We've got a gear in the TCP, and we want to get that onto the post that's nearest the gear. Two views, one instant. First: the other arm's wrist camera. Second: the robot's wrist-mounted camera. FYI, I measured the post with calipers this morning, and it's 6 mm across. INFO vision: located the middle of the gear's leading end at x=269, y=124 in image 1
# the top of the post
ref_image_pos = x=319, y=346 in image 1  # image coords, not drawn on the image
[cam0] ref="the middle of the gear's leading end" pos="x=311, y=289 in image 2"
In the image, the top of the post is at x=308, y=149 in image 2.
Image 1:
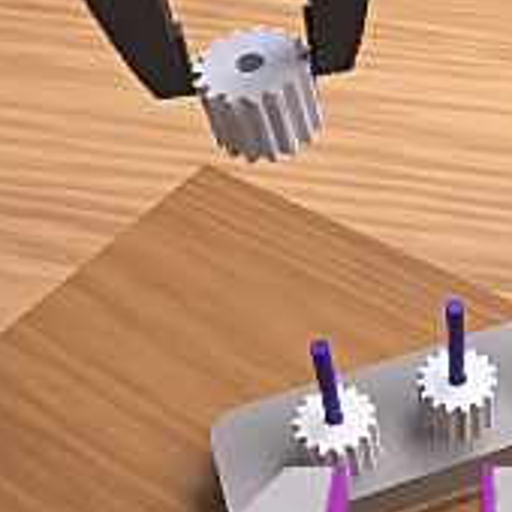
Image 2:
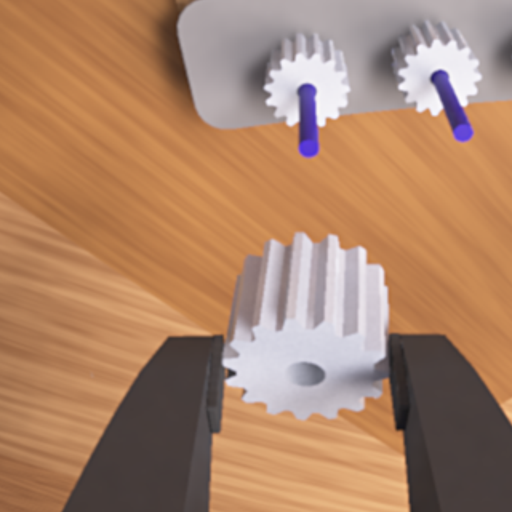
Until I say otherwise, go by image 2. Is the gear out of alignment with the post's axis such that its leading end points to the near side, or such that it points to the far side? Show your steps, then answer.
Leading end at x=311, y=289
20 mm back along its center line: x=305, y=372
If it were straight, that would be at x=313, y=366
The difference has a component of 6.0 px to the far side
At about 3.85 px/mm, that's 6.0 / 3.85 = 1.6 mm
Its back end leans asin(1.6 / 20) = 5° that way, so its leading end points to the near side
Answer: Near side

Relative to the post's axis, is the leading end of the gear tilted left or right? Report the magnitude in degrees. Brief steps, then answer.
Leading end at x=311, y=289
20 mm back along its center line: x=305, y=372
If it were straight, that would be at x=313, y=366
The difference has a component of 8.9 px left
At about 5.8 px/mm, that's 8.9 / 5.8 = 1.5 mm
Its back end leans asin(1.5 / 20) = 4° that way, so its leading end points right
Answer: 4° right

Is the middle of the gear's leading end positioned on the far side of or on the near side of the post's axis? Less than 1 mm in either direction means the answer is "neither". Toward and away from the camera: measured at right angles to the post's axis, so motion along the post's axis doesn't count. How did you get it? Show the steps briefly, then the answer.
Image 2: leading end at x=311, y=289, post at x=308, y=149
Image 1: leading end at x=269, y=124, post at x=319, y=346
Let g be the gap along the axis, d the offset away from image 2's camera, and s the offset to the right in image 2
s ≈ -0.4 mm
In image 2 it looks 26.8 mm out along the axis: 0.5 g + 0.87 d = 26.8
In image 1 it looks 60.1 mm out along the axis: 0.64 g - 0.77 d + 0.01 s = 60.1
Solving: g = 77.4 mm, d = -13.7 mm
Answer: Near side
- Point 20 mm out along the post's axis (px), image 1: x=310, y=305
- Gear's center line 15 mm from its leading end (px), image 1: x=255, y=79
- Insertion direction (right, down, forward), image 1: [0.02, 0.65, 0.76]
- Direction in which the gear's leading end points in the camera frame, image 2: [0.04, -0.75, 0.66]
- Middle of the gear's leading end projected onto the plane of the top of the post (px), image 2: x=306, y=107
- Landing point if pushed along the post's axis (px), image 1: x=311, y=315

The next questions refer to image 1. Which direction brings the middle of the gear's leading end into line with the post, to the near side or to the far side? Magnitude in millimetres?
13.8 mm to the near side
